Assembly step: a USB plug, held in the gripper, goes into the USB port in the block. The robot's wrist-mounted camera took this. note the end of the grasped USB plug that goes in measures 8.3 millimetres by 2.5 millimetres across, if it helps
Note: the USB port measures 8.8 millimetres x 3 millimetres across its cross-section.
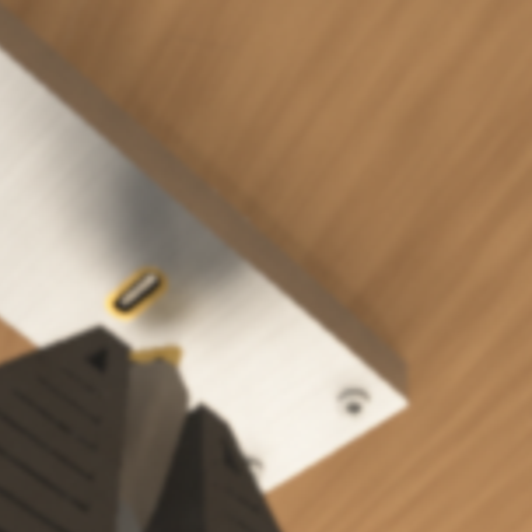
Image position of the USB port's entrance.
(136, 293)
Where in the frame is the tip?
(155, 353)
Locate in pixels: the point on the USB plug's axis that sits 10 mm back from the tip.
(136, 401)
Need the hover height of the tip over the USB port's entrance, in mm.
2.8 mm
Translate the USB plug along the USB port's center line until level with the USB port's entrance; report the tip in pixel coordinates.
(159, 340)
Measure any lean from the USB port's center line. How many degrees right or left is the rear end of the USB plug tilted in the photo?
4° left.
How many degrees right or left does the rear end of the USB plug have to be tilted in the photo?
4° right.
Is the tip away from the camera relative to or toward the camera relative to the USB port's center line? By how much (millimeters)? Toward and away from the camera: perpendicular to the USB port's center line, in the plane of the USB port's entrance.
Away, 6.6 mm
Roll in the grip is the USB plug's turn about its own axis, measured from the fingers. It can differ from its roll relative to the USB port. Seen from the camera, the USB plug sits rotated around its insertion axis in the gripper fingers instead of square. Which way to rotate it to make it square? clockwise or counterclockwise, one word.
counterclockwise
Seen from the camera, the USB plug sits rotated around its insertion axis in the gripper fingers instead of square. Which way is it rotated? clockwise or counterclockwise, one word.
clockwise
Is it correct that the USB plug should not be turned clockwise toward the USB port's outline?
Yes
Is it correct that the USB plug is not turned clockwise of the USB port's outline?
No
